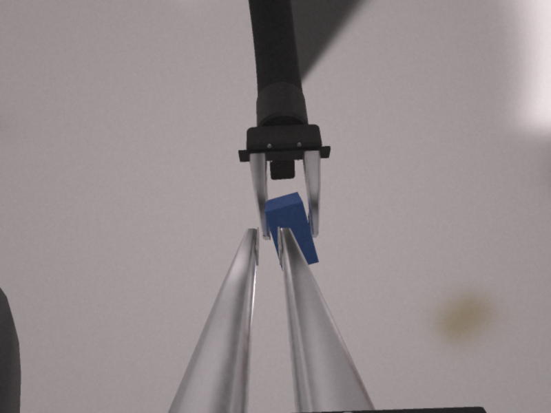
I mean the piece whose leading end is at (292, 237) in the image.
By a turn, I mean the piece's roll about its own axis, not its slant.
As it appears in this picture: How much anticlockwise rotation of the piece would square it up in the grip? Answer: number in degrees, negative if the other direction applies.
-13
